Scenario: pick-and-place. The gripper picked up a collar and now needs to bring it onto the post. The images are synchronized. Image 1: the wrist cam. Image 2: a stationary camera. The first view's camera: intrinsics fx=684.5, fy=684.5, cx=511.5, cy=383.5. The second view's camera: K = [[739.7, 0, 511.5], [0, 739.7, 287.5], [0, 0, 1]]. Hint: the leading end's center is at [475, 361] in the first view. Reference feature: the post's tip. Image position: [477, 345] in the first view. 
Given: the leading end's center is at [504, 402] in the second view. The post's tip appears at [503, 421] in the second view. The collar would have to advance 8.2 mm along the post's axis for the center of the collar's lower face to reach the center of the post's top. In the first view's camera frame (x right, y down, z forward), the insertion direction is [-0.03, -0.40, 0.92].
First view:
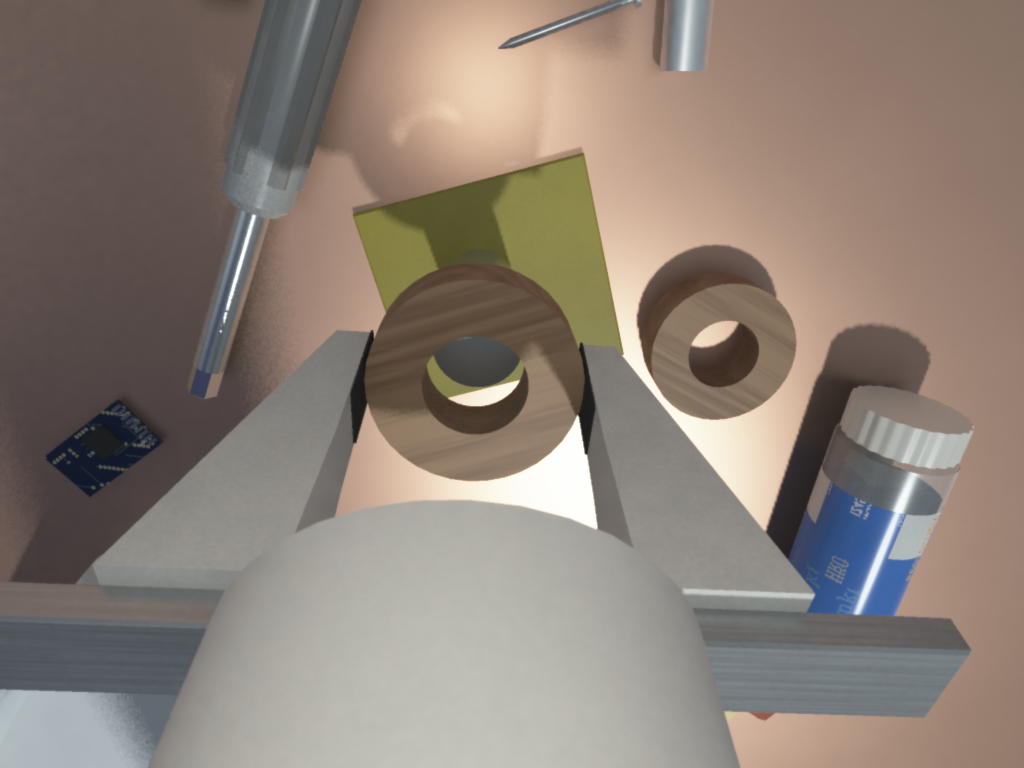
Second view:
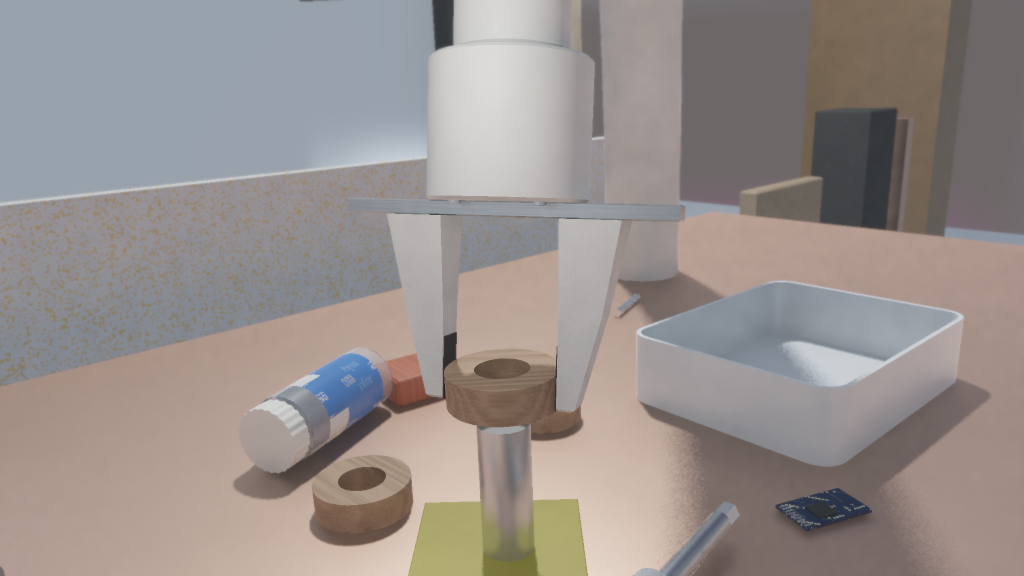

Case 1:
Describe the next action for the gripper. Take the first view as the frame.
Shift the collar 1 mm to the near side. Then slide it straight on.
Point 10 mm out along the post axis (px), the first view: [477, 360]
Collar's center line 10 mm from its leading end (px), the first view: [475, 378]
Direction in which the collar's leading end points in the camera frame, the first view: [-0.05, -0.40, 0.92]
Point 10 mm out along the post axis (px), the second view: [502, 399]
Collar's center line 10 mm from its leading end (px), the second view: [502, 379]
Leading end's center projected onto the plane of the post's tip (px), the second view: [504, 420]
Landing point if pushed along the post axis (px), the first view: [476, 349]
